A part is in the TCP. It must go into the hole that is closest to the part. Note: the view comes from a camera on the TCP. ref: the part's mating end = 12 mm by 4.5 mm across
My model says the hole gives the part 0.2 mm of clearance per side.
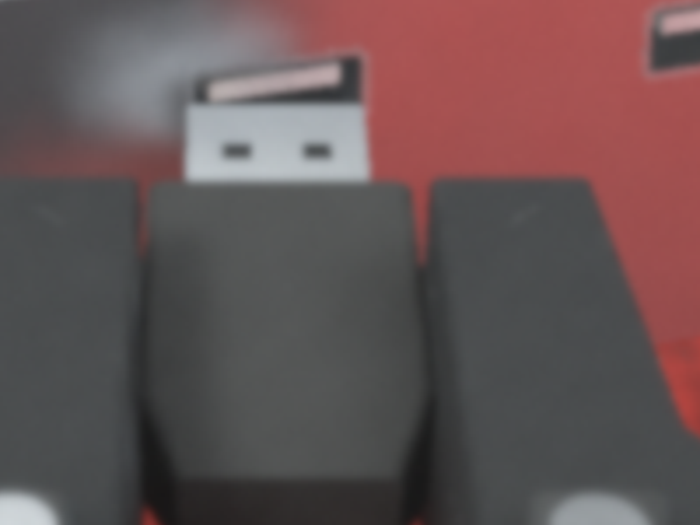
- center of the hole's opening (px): x=279, y=98
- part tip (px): x=274, y=130
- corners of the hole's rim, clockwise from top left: x=193, y=78, x=361, y=54, x=361, y=118, x=196, y=143
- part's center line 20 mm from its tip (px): x=281, y=316
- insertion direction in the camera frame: [-0.30, -0.47, 0.83]
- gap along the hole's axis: 3.6 mm
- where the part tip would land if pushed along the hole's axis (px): x=258, y=111
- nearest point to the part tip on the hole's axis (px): x=296, y=117

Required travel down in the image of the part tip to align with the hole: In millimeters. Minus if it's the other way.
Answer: -0.8

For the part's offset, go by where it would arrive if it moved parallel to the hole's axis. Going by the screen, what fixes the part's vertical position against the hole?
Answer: Bring it higher

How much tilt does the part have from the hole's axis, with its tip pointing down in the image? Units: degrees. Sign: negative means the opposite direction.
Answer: -12

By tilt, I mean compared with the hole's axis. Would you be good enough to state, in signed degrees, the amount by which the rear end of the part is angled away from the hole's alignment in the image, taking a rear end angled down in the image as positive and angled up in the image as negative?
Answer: +12°

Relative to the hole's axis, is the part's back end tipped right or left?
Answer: left

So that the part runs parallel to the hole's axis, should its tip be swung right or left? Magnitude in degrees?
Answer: 17 degrees left
